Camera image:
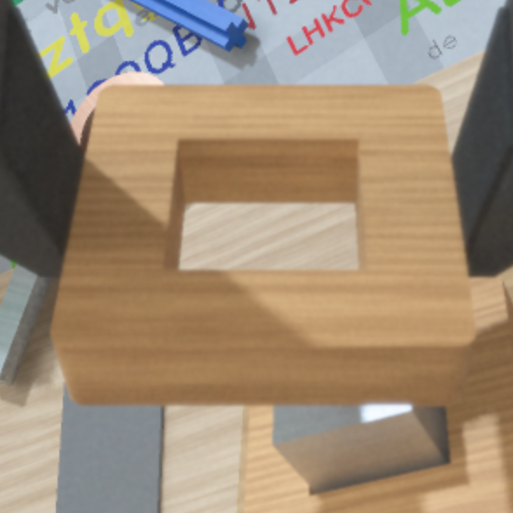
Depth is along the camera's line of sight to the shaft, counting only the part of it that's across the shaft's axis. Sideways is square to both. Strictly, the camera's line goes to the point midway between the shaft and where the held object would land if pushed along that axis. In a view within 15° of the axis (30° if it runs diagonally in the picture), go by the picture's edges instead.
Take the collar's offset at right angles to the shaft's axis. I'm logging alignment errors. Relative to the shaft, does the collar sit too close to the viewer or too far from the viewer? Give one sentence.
It sits too close to the viewer.
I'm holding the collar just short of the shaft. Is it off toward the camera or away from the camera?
It's off toward the camera.
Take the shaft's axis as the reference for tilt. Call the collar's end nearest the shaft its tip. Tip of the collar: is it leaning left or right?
Left.
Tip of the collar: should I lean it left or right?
Right.
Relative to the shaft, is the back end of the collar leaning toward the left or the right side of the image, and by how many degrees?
Toward the right side, 23 degrees
